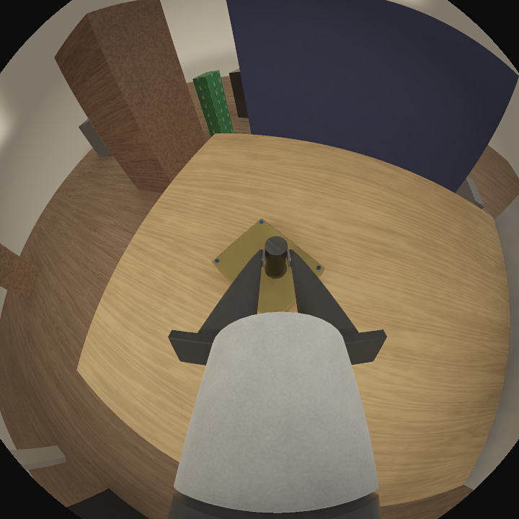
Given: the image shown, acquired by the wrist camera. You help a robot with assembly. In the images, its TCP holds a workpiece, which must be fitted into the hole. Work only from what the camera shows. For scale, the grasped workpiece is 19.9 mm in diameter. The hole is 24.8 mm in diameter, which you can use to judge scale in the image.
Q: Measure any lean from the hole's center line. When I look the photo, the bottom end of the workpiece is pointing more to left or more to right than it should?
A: left
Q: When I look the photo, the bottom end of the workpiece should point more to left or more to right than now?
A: right
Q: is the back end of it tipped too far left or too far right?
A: right
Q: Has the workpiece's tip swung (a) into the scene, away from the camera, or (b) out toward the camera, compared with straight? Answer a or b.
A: b
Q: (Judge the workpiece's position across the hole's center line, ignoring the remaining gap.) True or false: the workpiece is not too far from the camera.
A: True
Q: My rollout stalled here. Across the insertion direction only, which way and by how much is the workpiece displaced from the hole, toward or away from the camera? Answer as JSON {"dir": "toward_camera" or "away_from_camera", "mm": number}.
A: {"dir": "toward_camera", "mm": 2.7}
